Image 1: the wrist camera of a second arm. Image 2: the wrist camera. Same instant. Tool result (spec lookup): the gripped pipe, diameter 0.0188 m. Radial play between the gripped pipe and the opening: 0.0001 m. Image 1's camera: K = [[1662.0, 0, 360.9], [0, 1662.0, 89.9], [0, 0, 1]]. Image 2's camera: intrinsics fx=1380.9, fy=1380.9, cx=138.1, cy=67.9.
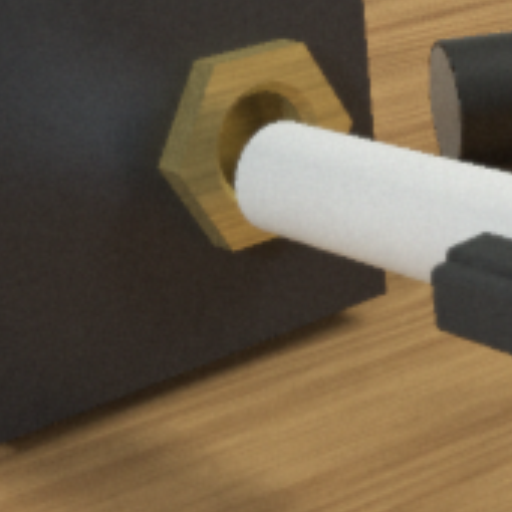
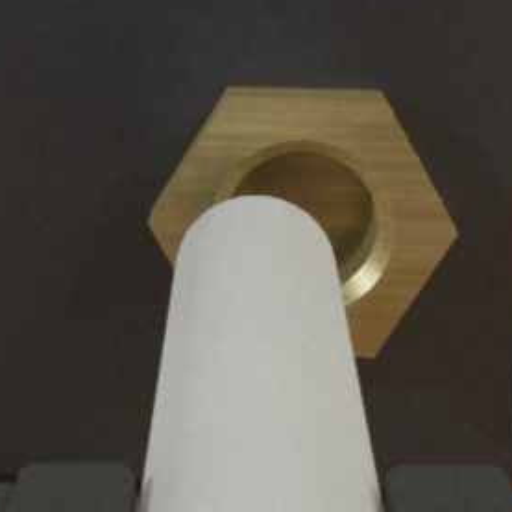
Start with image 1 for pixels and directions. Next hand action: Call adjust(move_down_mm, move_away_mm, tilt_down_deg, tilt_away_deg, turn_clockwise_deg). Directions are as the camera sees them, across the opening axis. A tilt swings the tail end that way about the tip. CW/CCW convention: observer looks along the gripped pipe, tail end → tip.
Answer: adjust(-4.5, 4.2, 0, 0, 0)
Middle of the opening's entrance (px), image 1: (268, 146)
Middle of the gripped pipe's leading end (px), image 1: (280, 176)
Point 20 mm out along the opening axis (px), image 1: (342, 165)
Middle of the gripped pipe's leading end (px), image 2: (255, 272)
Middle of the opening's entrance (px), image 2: (301, 229)
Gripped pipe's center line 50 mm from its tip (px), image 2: (259, 477)
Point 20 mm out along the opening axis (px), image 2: (309, 284)
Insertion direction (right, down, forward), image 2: [0.08, -0.19, 0.98]
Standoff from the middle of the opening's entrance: 10.4 mm
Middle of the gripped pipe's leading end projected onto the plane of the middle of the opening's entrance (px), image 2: (255, 244)
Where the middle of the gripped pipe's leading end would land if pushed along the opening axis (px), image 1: (243, 166)
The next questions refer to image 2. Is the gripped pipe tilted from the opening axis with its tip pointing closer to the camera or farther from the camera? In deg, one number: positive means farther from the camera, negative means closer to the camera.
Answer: 0
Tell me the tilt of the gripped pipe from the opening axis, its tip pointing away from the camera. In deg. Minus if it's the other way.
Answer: 0
